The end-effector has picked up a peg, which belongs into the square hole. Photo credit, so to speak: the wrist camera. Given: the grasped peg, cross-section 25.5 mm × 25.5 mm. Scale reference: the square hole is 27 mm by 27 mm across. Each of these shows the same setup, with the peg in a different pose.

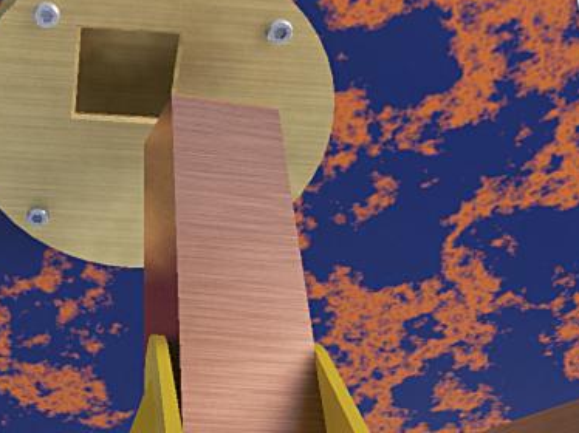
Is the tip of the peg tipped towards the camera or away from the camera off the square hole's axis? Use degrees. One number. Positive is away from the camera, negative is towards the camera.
-28.9
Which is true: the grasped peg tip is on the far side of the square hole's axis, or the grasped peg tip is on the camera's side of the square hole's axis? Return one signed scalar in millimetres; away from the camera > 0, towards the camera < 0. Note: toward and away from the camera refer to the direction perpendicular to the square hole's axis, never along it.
+6
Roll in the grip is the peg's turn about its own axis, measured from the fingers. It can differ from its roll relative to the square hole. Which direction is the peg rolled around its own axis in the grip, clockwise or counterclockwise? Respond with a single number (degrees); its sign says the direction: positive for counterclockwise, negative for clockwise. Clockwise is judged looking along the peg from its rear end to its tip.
-6.4
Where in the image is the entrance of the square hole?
(126,77)
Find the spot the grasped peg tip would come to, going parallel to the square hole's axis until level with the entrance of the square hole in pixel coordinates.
(193,82)

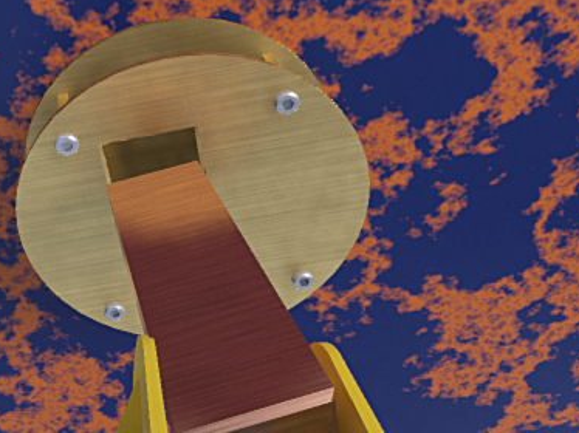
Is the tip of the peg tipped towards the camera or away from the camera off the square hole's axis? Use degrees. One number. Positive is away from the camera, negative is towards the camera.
+4.3
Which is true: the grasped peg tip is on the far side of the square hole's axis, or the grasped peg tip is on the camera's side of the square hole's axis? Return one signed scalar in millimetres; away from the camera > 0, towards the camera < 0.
+2
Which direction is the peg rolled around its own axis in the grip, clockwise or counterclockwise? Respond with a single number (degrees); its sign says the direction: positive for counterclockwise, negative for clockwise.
+16.6
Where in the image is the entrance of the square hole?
(155,176)
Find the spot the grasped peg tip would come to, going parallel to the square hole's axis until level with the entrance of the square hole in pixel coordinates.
(154,182)
